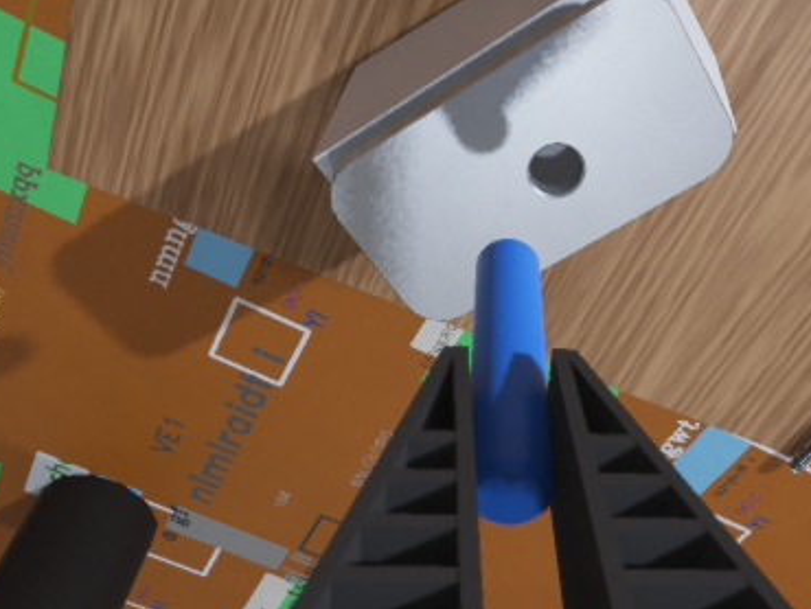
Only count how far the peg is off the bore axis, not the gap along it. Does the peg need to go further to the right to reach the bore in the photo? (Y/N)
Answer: Y
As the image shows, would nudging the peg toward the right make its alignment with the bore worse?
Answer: No
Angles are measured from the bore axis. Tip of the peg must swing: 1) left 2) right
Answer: 1
